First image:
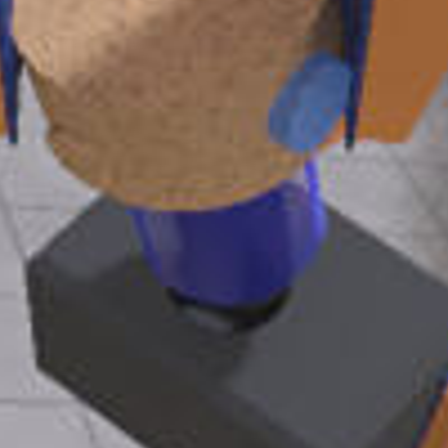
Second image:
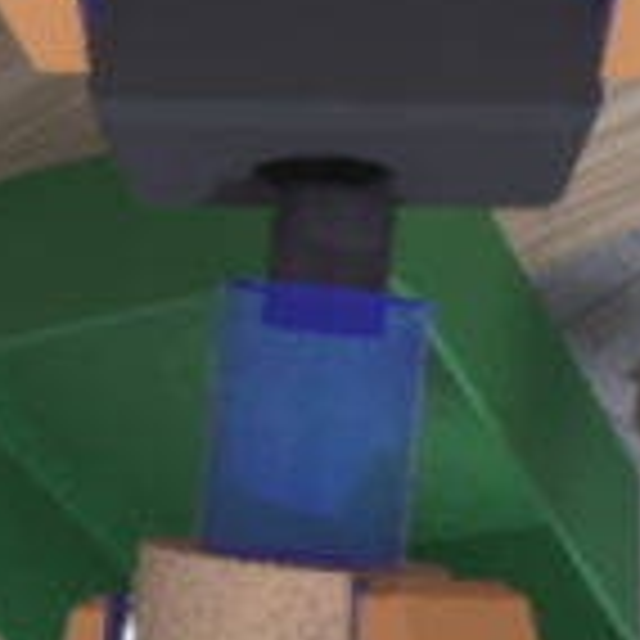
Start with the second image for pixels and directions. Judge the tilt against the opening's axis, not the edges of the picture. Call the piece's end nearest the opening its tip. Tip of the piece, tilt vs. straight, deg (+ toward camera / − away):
9°
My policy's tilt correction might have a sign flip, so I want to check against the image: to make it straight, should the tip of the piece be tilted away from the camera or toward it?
The tip should be tilted away from the camera.
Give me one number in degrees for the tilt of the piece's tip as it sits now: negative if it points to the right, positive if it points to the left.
-6°
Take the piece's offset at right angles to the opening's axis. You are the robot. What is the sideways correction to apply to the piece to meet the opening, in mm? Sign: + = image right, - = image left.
-1 mm
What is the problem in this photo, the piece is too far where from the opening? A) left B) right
B
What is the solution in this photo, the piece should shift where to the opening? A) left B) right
A
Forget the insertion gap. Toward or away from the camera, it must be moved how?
Away from the camera
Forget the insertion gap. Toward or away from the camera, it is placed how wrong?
Too much toward the camera
